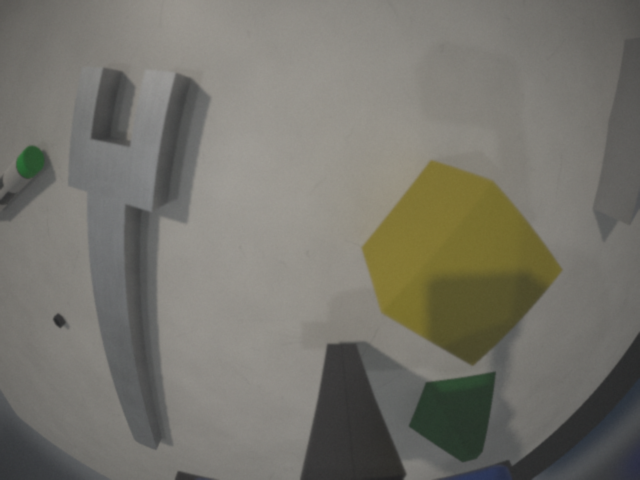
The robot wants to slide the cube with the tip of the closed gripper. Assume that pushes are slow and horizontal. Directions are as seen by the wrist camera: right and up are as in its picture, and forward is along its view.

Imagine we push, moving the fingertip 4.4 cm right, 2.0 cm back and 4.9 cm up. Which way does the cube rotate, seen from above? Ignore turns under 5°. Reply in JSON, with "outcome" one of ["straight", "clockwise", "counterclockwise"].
{"outcome": "counterclockwise"}

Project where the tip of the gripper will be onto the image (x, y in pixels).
(445, 258)

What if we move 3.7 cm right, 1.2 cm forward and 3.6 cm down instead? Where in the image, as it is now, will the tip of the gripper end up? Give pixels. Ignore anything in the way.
(399, 397)

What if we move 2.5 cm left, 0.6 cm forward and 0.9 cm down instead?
(291, 365)
